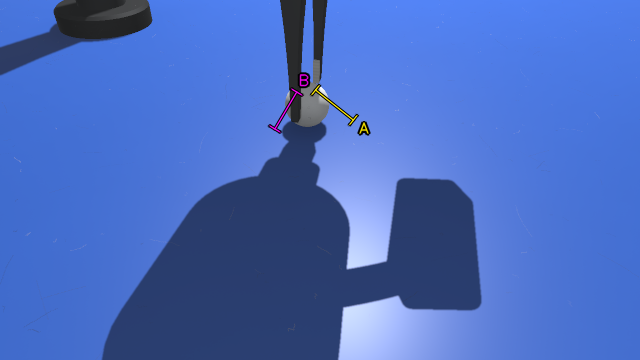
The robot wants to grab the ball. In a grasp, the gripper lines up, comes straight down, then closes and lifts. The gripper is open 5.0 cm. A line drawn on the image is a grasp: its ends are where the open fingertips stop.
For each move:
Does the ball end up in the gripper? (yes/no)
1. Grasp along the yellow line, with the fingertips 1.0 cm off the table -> no
